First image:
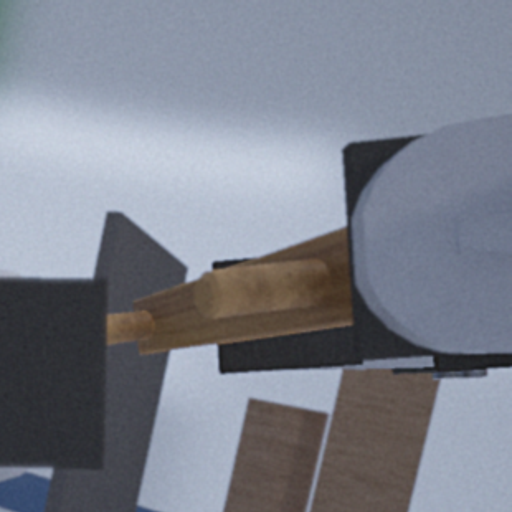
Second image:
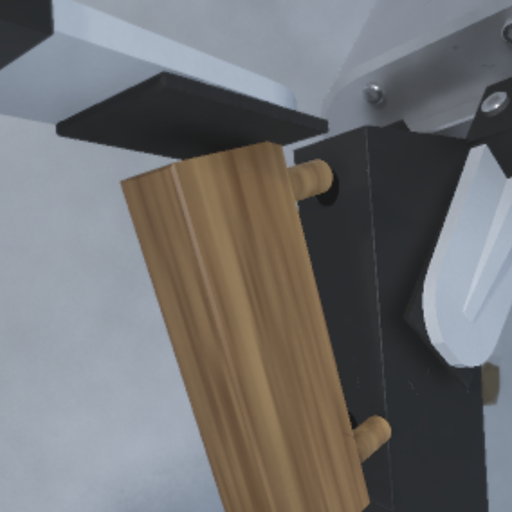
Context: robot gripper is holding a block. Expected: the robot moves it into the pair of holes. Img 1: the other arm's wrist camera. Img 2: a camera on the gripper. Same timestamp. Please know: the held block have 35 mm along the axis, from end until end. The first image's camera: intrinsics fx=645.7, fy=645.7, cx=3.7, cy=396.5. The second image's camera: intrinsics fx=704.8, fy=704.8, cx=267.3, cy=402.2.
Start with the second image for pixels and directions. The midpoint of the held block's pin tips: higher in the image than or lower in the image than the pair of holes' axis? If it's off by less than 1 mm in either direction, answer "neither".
neither
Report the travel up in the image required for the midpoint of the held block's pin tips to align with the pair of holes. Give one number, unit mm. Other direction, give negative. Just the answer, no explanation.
0
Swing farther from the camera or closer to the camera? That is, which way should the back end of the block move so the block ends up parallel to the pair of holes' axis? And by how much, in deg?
farther, 9 degrees
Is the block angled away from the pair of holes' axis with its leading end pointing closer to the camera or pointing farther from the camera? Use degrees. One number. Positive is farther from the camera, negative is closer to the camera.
9
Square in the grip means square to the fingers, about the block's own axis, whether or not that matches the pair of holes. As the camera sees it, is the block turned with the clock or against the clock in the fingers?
against
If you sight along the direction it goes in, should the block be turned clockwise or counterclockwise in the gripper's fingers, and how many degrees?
Clockwise, 2 degrees
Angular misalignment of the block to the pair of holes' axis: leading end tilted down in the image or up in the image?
up
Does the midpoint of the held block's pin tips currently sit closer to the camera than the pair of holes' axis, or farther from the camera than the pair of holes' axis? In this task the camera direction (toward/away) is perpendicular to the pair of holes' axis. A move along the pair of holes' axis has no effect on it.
closer
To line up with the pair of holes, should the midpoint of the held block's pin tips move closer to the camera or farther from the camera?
farther
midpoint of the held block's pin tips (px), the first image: [122, 319]
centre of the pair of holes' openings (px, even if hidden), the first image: [78, 389]
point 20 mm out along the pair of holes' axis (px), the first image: [225, 392]
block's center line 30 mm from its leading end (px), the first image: [313, 295]
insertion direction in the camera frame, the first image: [-1.00, -0.02, 0.03]
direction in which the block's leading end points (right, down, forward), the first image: [-0.97, 0.14, -0.21]
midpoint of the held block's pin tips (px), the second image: [352, 308]
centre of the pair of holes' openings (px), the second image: [334, 310]
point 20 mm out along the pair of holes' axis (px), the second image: [247, 319]
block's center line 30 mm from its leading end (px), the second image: [234, 376]
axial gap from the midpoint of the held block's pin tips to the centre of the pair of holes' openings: 6 mm
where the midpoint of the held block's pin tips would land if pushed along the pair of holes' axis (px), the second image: [375, 305]
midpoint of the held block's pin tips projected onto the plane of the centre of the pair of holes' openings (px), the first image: [80, 318]
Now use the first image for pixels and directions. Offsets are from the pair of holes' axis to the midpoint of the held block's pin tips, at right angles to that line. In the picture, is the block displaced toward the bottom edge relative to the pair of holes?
No
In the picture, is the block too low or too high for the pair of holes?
It's too high in the picture.
